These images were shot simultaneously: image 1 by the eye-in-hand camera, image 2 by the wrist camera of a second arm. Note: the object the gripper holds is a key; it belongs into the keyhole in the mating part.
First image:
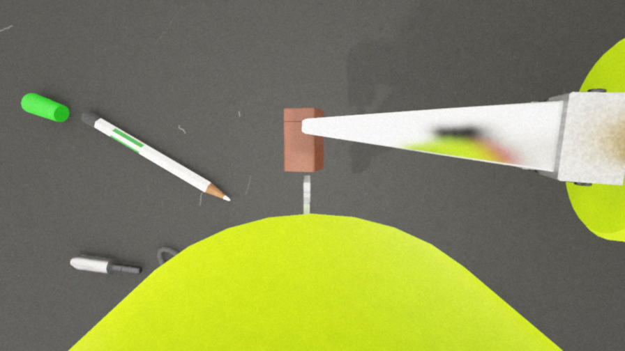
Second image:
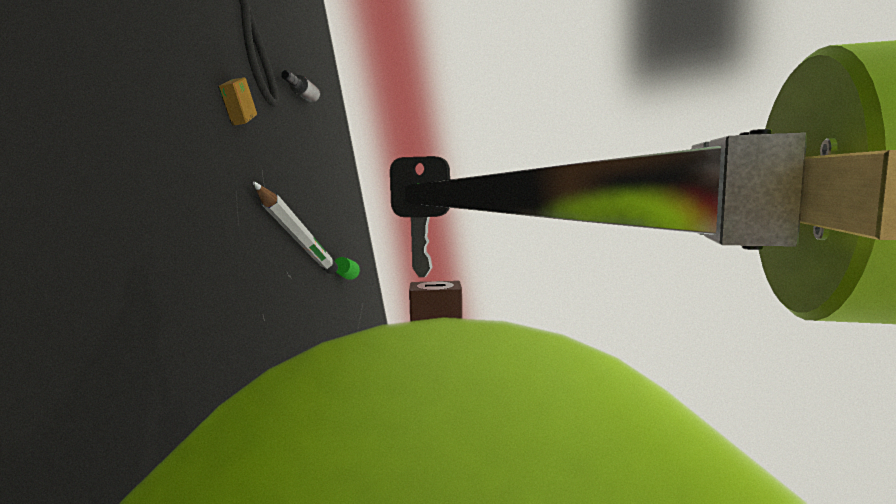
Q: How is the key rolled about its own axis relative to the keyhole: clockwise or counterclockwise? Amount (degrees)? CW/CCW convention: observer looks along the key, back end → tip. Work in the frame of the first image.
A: 17° clockwise
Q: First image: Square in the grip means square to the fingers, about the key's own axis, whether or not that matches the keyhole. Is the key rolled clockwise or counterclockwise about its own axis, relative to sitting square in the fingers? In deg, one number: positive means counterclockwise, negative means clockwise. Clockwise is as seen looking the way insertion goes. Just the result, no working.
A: 0
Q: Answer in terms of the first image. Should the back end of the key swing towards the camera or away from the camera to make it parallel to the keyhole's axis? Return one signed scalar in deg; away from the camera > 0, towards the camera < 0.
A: 0
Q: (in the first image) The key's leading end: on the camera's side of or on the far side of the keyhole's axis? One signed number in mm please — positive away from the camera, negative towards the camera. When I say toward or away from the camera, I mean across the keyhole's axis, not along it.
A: 4
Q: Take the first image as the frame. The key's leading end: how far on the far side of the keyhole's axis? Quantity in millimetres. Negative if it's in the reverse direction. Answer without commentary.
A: 4
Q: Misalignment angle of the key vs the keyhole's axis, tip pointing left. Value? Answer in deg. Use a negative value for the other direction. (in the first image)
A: -1
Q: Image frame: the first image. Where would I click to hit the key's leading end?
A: (307, 175)
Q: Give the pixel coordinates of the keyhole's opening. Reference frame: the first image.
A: (304, 169)
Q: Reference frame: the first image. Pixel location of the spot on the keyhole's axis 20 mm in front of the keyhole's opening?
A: (304, 213)
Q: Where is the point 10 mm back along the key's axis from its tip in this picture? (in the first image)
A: (306, 196)
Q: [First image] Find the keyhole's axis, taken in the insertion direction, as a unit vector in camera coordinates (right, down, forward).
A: [0.00, -0.99, -0.13]
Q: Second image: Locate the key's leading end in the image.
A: (422, 276)
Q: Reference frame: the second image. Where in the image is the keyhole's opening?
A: (435, 285)
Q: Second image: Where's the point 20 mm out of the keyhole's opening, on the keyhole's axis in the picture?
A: (433, 225)
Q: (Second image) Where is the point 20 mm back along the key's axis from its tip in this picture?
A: (421, 216)
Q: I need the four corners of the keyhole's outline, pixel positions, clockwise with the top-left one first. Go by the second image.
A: (425, 284), (445, 284), (445, 286), (424, 286)
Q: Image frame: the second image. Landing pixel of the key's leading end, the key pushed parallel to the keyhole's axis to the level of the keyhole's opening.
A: (423, 285)
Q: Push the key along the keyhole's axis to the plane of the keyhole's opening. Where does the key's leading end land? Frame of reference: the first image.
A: (307, 168)
